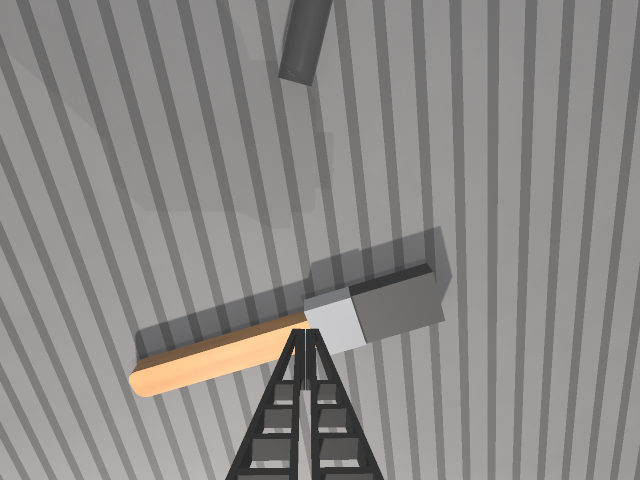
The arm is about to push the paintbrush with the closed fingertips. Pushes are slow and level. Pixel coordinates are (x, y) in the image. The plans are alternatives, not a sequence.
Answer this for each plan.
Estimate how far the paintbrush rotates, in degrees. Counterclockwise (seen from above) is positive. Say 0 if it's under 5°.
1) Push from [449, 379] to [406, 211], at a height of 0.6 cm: 33
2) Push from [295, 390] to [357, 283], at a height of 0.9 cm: 20
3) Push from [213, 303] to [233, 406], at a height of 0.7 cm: 27
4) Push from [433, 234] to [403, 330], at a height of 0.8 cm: -18
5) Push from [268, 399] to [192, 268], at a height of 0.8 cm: -39
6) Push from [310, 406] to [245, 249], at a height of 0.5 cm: -40
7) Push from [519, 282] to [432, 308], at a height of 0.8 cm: 0
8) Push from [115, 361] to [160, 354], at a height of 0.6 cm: 0
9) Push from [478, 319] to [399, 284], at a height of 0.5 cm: 11
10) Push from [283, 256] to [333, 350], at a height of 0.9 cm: -20
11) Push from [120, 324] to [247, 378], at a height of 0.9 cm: 19
